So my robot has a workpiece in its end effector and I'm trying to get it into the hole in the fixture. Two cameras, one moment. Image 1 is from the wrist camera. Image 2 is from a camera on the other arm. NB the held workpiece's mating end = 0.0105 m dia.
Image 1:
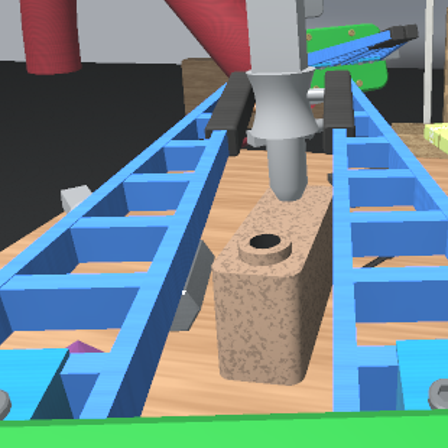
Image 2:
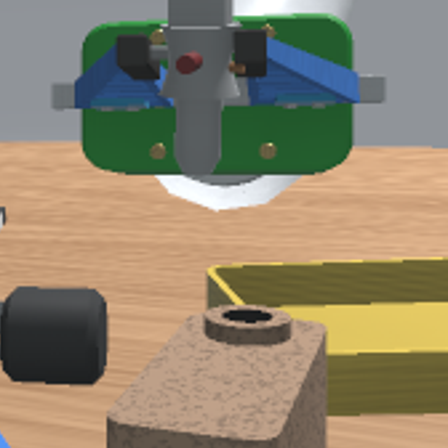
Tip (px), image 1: (289, 197)
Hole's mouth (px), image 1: (264, 241)
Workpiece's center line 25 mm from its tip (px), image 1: (283, 109)
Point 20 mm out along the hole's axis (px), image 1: (262, 185)
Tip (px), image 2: (197, 172)
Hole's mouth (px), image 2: (247, 315)
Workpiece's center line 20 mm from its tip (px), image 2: (199, 90)
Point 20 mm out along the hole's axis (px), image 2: (246, 226)
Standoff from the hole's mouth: 27 mm
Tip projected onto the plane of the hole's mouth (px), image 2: (198, 283)
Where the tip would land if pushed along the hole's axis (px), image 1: (293, 285)
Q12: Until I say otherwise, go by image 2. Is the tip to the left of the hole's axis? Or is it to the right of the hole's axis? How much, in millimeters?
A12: 11 mm left
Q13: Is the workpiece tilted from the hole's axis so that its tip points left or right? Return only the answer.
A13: Left
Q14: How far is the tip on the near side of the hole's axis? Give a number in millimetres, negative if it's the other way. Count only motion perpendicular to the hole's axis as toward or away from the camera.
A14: -28
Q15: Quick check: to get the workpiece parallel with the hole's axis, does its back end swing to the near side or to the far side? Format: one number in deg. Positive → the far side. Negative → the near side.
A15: 2.4
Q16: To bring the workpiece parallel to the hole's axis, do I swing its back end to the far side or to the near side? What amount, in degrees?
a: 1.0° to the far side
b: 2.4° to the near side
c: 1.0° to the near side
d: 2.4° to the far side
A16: d
